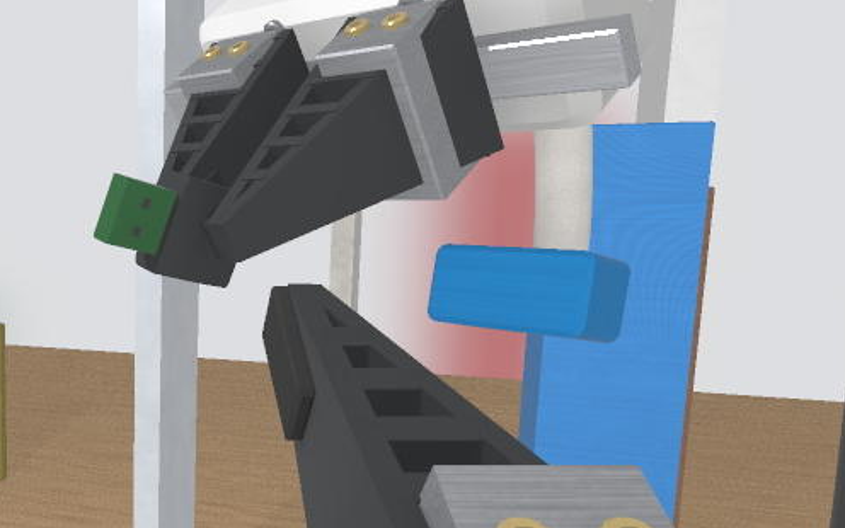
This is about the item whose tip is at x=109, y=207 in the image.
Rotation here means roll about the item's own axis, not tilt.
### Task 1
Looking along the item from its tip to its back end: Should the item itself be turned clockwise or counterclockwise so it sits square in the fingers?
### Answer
Counterclockwise
